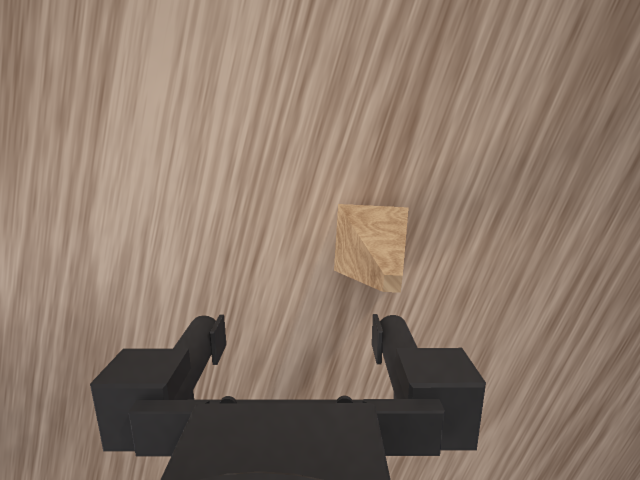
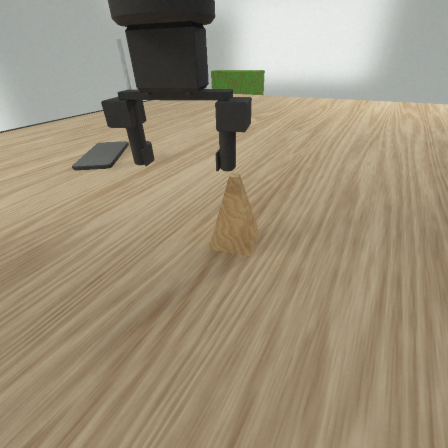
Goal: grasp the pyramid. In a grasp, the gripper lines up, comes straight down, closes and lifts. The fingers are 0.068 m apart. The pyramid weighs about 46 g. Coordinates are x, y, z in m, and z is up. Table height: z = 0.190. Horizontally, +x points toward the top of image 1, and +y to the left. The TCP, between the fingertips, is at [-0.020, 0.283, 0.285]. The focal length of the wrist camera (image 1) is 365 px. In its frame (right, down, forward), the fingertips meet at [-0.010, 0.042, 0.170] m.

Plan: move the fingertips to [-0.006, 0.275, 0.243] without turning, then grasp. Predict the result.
A finger hits the pyramid on the way in.

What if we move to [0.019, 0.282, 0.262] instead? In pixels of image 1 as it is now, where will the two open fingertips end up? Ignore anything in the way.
[234, 237] and [371, 236]

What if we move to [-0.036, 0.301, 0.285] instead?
[191, 360] and [333, 360]

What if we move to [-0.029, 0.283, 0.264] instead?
[236, 325] and [365, 325]

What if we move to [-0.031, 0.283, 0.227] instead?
[249, 299] and [358, 299]

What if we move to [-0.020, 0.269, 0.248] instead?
[268, 296] and [389, 296]

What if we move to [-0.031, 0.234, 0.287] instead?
[331, 354] and [476, 353]

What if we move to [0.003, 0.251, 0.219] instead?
[301, 244] and [410, 244]

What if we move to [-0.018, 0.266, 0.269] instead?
[268, 310] and [402, 309]
